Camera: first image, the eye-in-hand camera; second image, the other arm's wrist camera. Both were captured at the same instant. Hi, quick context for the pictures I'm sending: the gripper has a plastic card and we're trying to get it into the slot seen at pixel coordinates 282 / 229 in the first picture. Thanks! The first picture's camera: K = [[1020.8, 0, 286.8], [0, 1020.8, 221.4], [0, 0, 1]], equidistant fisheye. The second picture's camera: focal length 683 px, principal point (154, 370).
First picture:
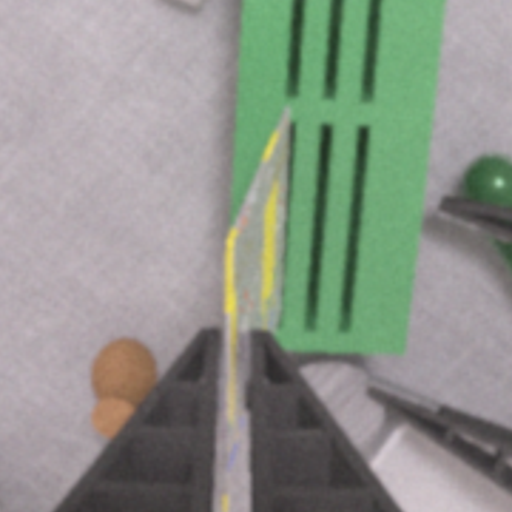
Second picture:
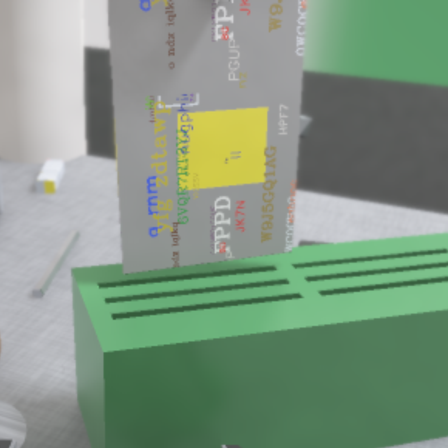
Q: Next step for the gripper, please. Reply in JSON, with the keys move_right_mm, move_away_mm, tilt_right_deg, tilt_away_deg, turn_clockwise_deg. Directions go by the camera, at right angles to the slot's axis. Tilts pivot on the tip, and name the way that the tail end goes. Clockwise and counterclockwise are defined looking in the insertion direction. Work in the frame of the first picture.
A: {"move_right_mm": -0.7, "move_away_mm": 6.1, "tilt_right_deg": 8, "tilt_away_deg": 0, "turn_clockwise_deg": 1}
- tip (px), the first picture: (283, 211)
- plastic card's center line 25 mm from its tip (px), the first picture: (271, 250)
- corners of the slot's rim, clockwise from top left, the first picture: (283, 121), (296, 122), (281, 330), (269, 329)
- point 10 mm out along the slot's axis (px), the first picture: (283, 244)
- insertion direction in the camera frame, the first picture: [-0.03, -0.35, 0.94]
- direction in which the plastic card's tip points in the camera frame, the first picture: [0.11, -0.36, 0.93]
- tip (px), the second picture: (210, 262)
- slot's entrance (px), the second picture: (190, 276)
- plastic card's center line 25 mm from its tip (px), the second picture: (210, 178)
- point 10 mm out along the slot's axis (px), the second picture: (191, 245)
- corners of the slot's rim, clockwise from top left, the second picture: (97, 283), (273, 265), (277, 269), (99, 288)
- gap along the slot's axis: 3.9 mm
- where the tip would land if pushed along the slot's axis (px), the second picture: (209, 274)
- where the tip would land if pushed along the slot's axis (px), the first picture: (283, 206)
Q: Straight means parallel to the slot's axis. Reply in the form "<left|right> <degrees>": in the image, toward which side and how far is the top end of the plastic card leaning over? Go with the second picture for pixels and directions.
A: left 4
